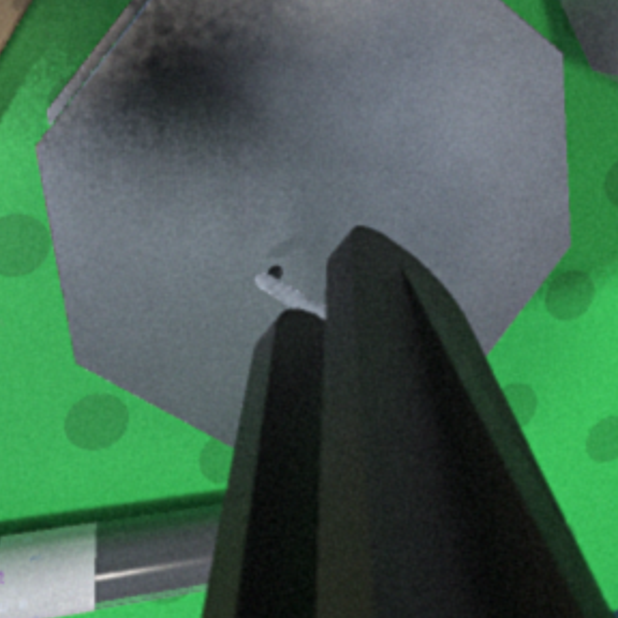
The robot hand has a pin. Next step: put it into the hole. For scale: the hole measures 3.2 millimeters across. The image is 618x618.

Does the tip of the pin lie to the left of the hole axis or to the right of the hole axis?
left
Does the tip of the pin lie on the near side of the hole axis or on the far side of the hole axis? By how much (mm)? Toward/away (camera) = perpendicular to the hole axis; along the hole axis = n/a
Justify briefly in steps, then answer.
Tip at [256, 276], hole at [275, 272]
Gap along the axis ≈ 6.7 mm
Pushed straight in, it lands at [250, 259]
Its miss has a component of 22.0 px to the near side
Scale that way ≈ 4.52 px/mm
Offset = 22.0 / 4.52 = 4.9 mm
Final answer: 4.9 mm to the near side
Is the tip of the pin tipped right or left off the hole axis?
left
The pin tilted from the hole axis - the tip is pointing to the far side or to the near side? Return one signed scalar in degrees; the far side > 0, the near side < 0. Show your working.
Tip at [256, 276]
30 mm back along its center line: [318, 312]
If it were straight, that would be at [289, 378]
The difference has a component of 41.3 px to the near side
At about 5.74 px/mm, that's 41.3 / 5.74 = 7.2 mm
Its tail end leans asin(7.2 / 30) = 14° that way, so its tip points to the far side
Final answer: 14
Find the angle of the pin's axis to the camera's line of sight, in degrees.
22
